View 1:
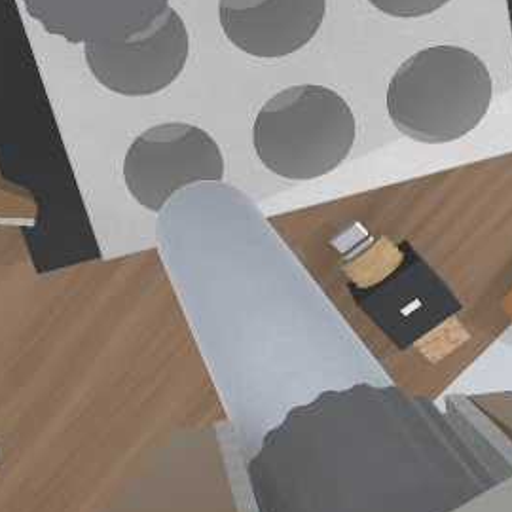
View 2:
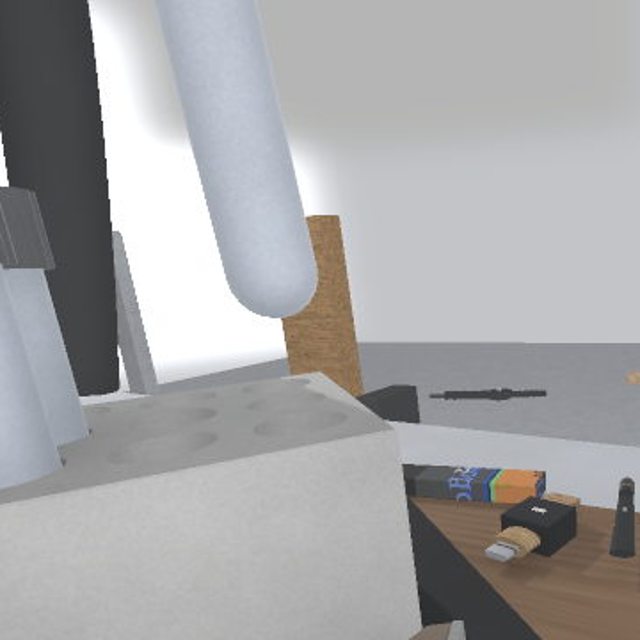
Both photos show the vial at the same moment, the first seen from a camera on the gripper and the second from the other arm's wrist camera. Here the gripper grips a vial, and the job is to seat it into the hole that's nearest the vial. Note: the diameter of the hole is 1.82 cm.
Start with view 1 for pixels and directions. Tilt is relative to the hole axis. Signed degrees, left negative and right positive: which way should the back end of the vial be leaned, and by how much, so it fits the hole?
-7°
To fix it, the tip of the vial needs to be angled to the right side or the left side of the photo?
It needs to be angled to the right side.
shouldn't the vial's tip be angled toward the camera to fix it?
yes
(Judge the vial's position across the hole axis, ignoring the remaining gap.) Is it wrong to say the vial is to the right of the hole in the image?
No
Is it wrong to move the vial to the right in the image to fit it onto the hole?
Yes
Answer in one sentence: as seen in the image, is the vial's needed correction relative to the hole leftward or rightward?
Its needed correction is leftward.
